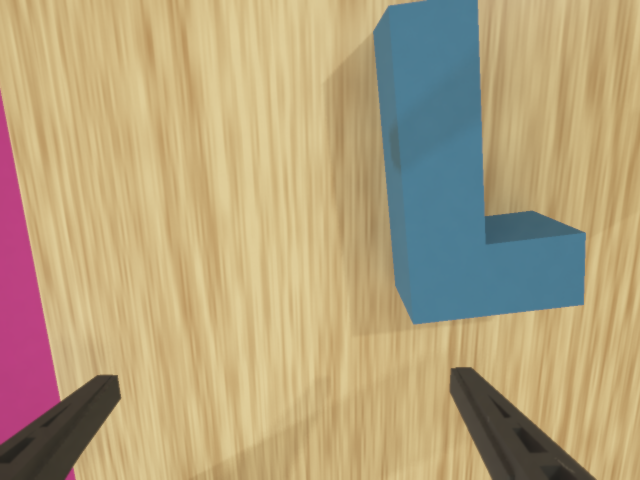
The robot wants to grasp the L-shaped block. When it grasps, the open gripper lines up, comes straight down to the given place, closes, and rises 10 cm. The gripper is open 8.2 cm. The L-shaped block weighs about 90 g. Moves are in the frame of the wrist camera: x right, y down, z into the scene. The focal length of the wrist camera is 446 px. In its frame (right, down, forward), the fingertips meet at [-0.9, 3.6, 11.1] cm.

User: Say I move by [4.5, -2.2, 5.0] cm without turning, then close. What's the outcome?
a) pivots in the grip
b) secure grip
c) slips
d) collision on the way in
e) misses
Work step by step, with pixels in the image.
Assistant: Open fingertips: [308, 279] and [535, 274]
Their height above the table: 1.2 cm
Way in: a finger hits the L-shaped block at [570, 306].
Answer: d
